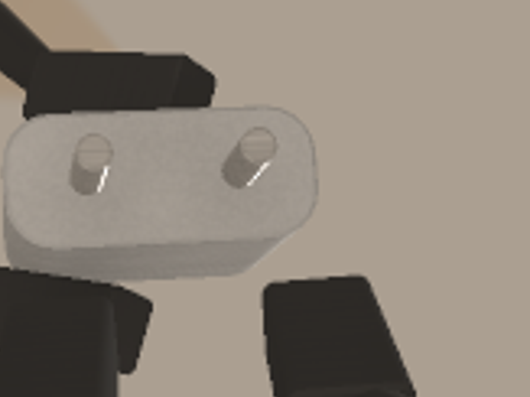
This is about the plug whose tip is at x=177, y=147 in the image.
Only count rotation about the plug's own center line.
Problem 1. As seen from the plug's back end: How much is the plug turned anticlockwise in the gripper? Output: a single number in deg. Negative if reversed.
-20
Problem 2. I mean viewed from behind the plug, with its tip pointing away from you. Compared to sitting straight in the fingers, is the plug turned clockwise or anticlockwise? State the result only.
Clockwise
